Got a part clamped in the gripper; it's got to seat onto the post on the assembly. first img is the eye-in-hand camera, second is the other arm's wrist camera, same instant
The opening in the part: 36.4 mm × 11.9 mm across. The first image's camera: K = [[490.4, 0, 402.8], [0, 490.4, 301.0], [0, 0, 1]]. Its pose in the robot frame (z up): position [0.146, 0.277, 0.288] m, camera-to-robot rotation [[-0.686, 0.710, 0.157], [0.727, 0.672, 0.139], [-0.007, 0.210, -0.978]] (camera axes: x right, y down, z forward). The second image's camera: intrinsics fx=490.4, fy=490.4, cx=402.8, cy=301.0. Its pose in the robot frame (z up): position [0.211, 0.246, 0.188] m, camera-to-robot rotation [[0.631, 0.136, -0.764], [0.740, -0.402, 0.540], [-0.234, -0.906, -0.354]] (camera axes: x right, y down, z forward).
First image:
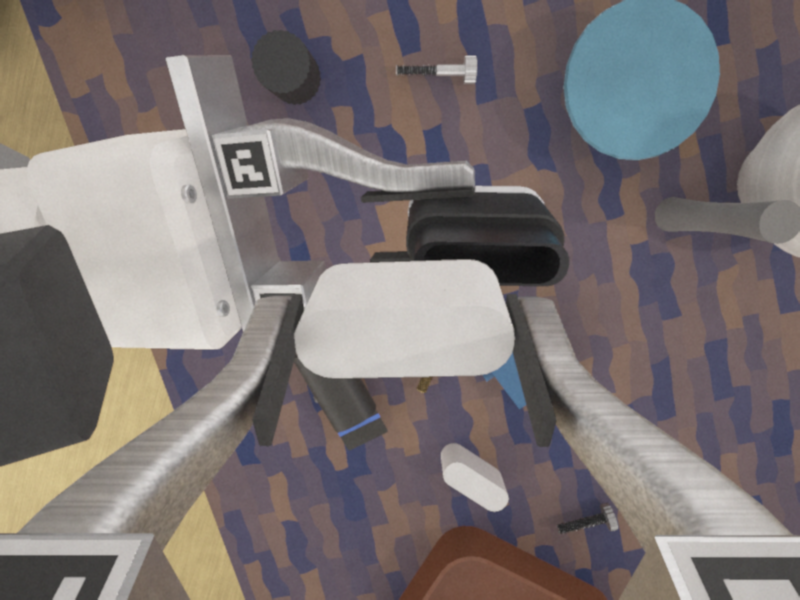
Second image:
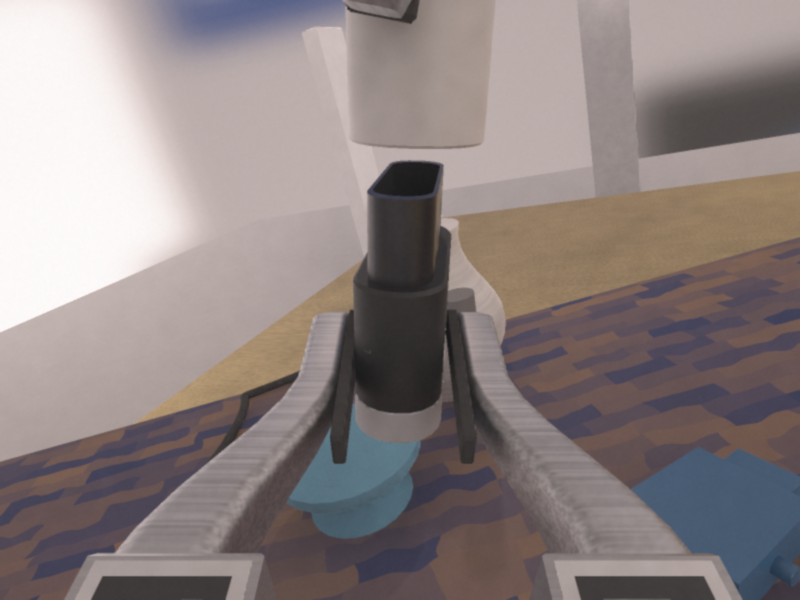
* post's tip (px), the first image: (491, 264)
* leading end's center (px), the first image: (406, 292)
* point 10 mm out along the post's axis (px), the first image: (496, 282)
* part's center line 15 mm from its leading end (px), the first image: (404, 327)
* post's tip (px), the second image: (410, 176)
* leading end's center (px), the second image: (419, 129)
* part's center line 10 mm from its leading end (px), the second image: (422, 41)
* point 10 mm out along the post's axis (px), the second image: (411, 114)
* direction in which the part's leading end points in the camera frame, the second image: [-0.02, 0.91, 0.41]
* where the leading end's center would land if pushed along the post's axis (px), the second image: (417, 202)
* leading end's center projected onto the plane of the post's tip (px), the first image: (408, 274)
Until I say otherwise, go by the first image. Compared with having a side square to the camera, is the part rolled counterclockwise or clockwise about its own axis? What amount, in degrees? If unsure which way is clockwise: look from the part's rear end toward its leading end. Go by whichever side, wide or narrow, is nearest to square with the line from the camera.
6.0 deg counterclockwise
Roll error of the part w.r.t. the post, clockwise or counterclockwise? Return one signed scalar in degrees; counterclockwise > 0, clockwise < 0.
3.0
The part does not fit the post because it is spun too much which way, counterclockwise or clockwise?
counterclockwise
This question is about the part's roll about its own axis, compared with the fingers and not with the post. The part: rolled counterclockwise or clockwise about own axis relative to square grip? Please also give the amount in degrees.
2.8 deg counterclockwise
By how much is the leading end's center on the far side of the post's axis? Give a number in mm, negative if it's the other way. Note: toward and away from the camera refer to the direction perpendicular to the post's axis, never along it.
0.1
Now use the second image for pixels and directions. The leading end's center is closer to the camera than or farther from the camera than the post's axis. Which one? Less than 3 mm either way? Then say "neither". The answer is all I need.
closer
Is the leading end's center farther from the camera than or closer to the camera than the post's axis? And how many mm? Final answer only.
19.0 mm closer
